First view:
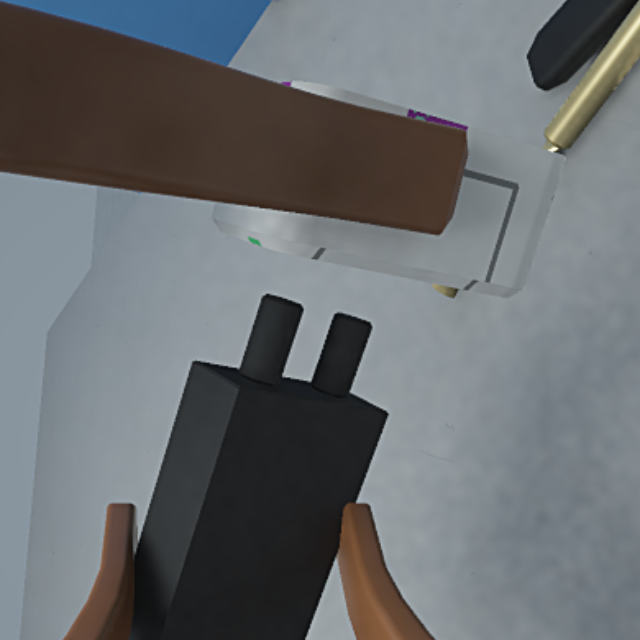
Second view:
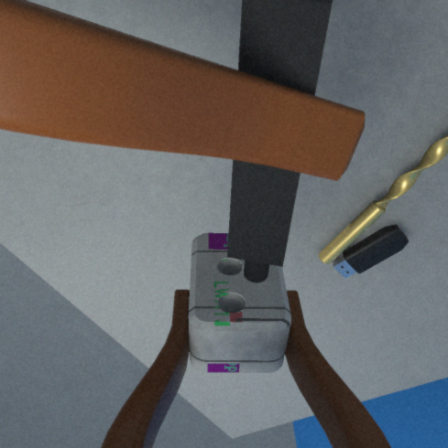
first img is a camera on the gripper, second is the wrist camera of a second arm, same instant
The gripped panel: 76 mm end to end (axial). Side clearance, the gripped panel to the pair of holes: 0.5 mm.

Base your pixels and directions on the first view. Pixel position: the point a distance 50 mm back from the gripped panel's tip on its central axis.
[234, 565]

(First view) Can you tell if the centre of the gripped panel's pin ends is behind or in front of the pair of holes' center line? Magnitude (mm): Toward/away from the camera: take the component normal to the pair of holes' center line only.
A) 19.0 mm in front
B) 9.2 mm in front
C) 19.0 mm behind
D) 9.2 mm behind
D

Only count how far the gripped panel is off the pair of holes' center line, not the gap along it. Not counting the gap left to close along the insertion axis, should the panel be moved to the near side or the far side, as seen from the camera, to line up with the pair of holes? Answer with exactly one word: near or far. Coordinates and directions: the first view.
near

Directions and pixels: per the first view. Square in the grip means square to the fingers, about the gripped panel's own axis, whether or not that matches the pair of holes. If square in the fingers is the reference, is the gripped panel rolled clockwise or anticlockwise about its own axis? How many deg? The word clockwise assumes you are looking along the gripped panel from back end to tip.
clockwise, 31 degrees

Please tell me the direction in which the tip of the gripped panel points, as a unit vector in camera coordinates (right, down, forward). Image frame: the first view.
[0.29, -0.92, -0.26]

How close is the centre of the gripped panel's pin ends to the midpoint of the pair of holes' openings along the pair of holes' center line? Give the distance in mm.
9.0 mm

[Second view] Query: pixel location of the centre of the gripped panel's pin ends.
[259, 255]

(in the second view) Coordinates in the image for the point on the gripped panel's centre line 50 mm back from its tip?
[280, 101]

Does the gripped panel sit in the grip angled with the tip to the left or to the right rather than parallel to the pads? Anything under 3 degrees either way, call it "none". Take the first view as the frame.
right

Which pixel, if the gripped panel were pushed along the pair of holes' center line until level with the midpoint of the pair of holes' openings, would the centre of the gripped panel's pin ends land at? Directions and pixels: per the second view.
[257, 277]

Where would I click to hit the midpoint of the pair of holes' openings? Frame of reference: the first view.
[341, 261]

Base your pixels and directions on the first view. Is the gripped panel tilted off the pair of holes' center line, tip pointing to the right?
yes

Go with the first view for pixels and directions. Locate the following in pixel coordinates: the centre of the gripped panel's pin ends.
[320, 308]

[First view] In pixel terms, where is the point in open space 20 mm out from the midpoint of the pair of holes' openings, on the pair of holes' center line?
[311, 382]

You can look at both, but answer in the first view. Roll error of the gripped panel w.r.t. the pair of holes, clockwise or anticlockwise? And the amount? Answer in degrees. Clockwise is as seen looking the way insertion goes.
clockwise, 13 degrees

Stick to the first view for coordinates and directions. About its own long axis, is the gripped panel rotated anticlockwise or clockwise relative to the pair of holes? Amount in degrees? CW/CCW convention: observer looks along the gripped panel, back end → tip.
clockwise, 13 degrees

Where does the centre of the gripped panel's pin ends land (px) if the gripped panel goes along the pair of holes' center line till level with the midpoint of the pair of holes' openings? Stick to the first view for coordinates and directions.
[333, 256]

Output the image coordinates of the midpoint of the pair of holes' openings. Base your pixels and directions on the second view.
[230, 283]

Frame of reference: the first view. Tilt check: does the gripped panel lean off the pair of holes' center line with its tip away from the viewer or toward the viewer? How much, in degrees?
away, 2 degrees

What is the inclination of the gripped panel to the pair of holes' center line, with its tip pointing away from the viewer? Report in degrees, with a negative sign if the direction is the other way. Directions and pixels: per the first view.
+2

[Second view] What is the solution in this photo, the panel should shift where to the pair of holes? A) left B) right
A
